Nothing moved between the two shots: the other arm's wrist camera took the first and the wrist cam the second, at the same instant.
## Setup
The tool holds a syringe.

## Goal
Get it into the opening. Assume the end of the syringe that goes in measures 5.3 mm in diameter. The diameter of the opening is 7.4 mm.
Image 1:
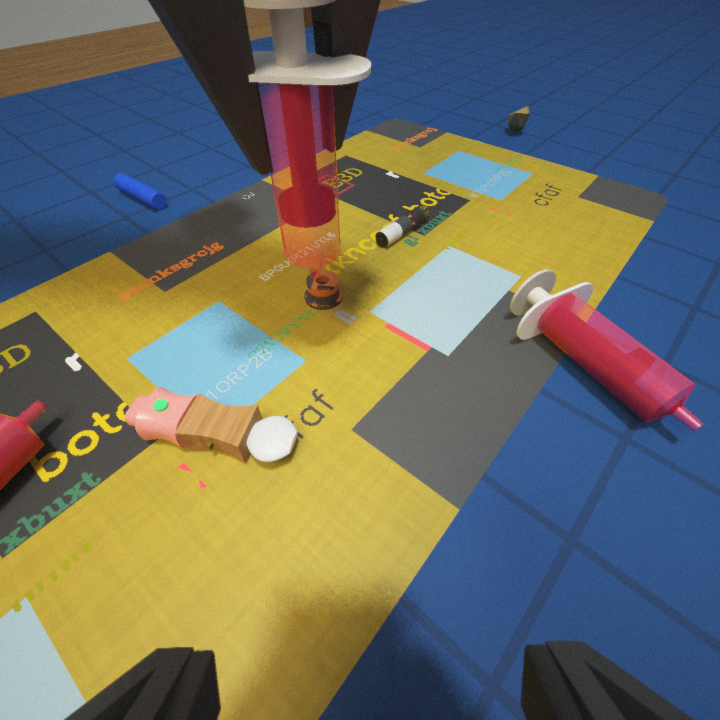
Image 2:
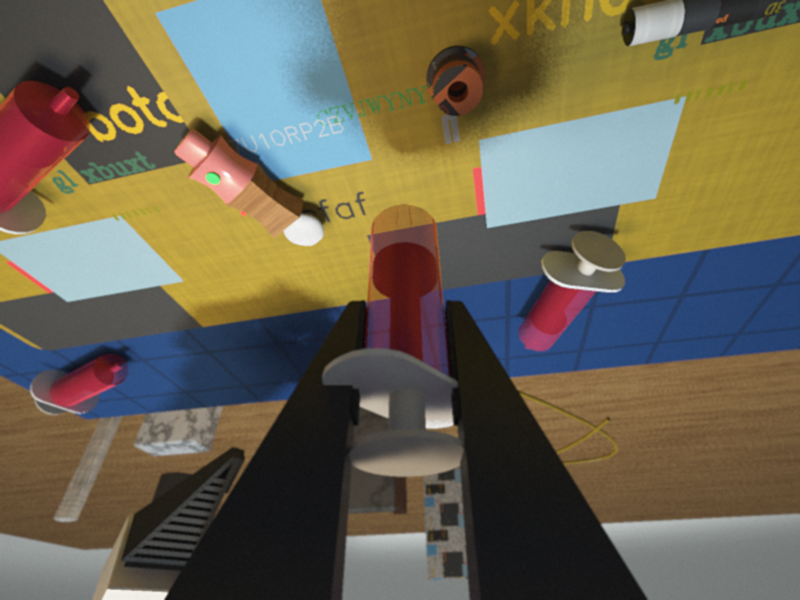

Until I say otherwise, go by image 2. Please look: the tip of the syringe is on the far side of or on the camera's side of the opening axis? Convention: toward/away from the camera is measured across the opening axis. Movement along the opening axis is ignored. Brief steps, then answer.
Image 2: tip at [403, 208], opening at [458, 92]
Image 1: tip at [315, 275], opening at [322, 279]
Let g be the gap along the axis, d the offset away from image 2's camera, and s the offset to the right in image 2
s ≈ -22.8 mm
In image 2 it looks 31.0 mm out along the axis: 0.42 g + 0.89 d + 0.15 s = 31.0
In image 1 it looks 1.9 mm out along the axis: 0.79 g - 0.48 d + 0.38 s = 1.9
Solving: g = 28.7 mm, d = 25.2 mm
Final answer: far side

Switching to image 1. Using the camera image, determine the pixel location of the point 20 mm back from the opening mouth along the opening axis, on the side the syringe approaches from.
[319, 247]

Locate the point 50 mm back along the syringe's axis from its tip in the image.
[301, 150]

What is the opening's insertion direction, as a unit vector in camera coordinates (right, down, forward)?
[0.01, 0.65, 0.76]

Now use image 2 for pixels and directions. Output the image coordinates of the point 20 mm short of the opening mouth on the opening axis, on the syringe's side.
[463, 120]

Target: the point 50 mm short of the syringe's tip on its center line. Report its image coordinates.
[405, 321]

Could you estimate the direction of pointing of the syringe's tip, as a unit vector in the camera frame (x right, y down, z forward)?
[-0.01, -0.78, 0.63]

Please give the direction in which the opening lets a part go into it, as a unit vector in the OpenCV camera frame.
[-0.01, -0.78, 0.63]

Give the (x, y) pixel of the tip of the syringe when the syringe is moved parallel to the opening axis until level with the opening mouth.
[402, 163]

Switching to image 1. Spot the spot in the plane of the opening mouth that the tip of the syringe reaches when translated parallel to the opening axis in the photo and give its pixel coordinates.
[320, 324]
